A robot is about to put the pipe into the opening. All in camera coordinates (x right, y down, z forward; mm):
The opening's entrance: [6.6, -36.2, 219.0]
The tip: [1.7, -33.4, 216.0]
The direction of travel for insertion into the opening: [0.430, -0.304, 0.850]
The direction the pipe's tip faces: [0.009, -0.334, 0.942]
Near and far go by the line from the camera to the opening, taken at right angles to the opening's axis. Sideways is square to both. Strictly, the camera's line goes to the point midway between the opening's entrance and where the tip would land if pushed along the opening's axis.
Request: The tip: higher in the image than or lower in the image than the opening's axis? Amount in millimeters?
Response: 0 mm
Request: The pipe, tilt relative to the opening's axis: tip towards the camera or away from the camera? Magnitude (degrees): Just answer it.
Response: away, 23 deg
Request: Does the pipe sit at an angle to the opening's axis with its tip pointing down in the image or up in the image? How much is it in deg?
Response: up, 10 deg
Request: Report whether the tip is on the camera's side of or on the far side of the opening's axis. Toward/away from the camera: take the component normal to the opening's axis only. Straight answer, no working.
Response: far side
